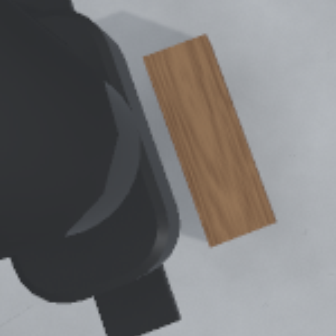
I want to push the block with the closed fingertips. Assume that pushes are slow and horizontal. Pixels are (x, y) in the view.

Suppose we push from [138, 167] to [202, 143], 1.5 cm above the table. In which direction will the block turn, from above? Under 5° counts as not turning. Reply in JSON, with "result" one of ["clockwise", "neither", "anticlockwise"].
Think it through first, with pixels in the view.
In the view, it goes mostly right.
The center of mass is at [210, 140].
The push's line passes through the center of mass.
Pushing right, through the center of mass, slides it with almost no turn.
Answer: {"result": "neither"}
